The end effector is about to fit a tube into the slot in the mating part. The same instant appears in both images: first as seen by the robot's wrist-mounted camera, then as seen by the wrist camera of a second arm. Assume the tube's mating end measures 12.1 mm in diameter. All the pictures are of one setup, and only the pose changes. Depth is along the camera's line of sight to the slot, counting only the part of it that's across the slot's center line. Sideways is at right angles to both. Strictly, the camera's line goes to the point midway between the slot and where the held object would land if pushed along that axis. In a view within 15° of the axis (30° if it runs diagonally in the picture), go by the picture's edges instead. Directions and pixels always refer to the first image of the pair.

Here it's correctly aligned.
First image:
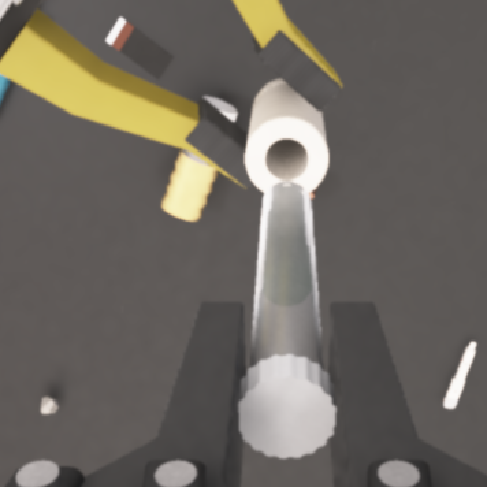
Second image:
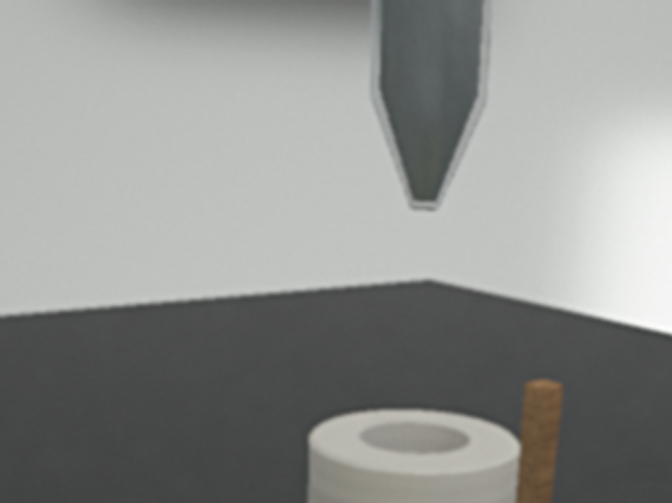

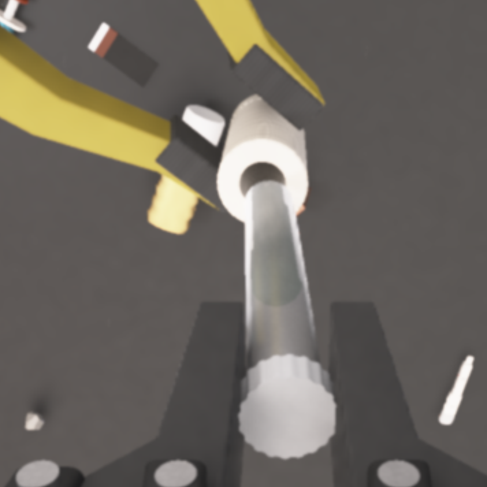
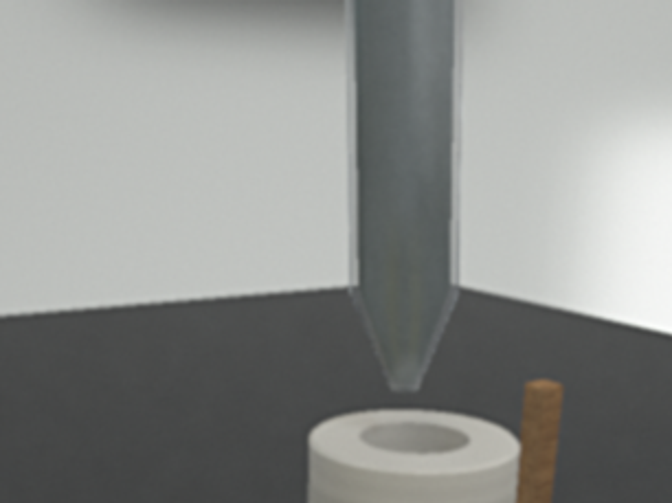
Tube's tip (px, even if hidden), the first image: [267, 189]

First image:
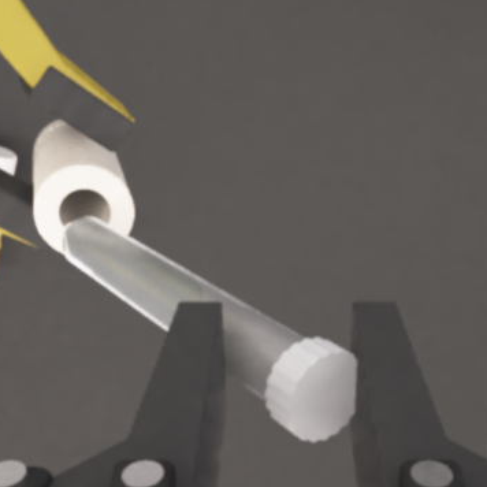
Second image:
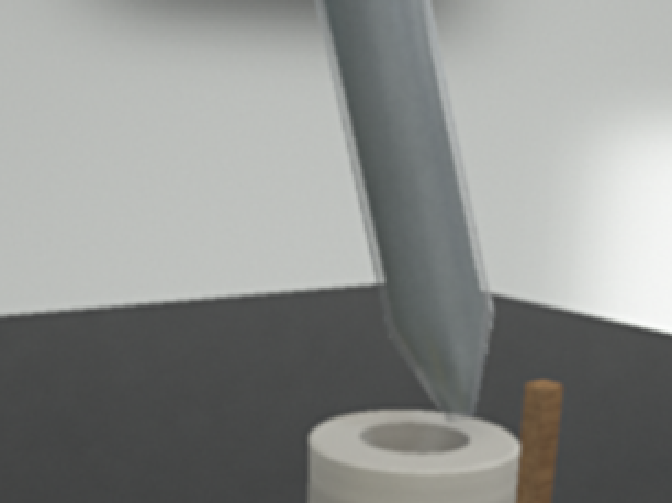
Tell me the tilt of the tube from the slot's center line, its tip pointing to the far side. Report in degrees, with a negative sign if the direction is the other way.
2
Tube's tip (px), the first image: [68, 230]

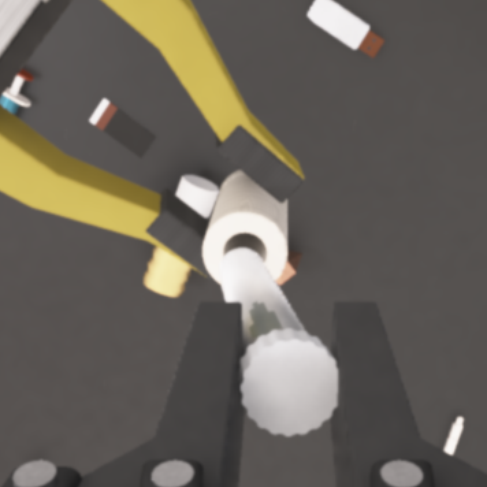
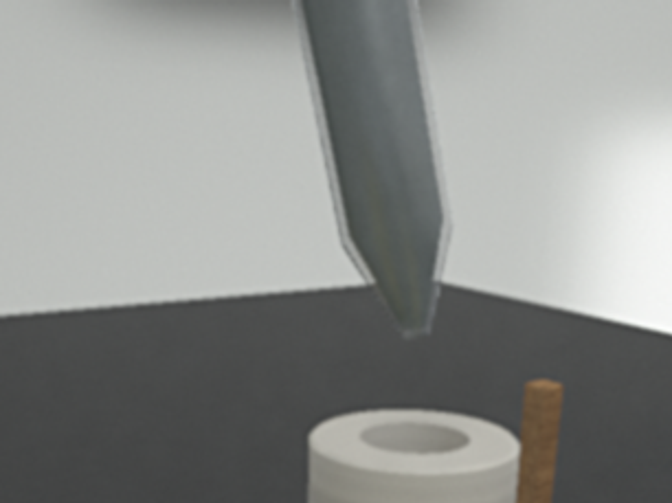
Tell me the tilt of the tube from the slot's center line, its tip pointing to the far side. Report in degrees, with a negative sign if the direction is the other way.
11
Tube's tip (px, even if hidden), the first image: [238, 263]

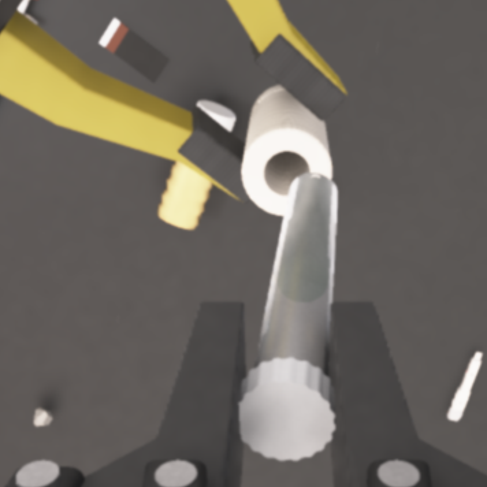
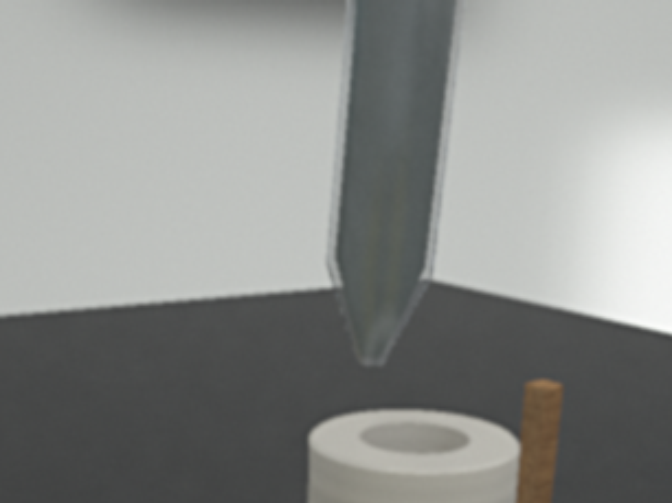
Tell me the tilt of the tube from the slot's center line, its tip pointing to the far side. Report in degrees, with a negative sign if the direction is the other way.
-2
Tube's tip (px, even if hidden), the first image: [315, 179]

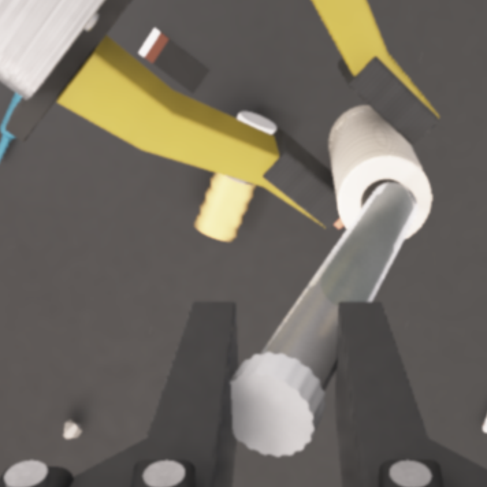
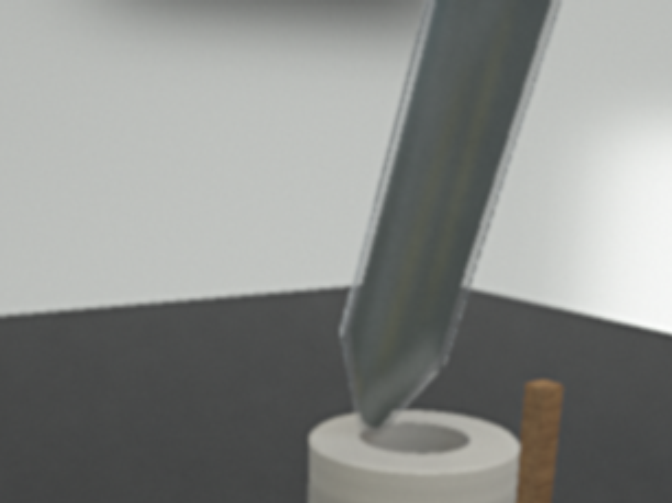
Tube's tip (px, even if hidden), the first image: [402, 191]
